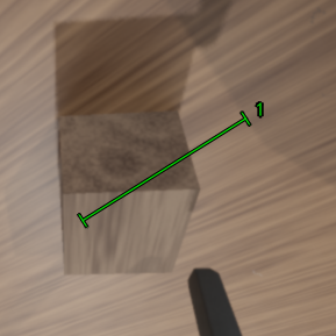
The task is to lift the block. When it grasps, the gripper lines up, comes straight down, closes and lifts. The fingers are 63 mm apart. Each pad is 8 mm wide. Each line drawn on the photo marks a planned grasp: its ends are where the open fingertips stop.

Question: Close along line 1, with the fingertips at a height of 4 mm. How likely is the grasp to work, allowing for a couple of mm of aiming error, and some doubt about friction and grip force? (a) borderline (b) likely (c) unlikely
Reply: c
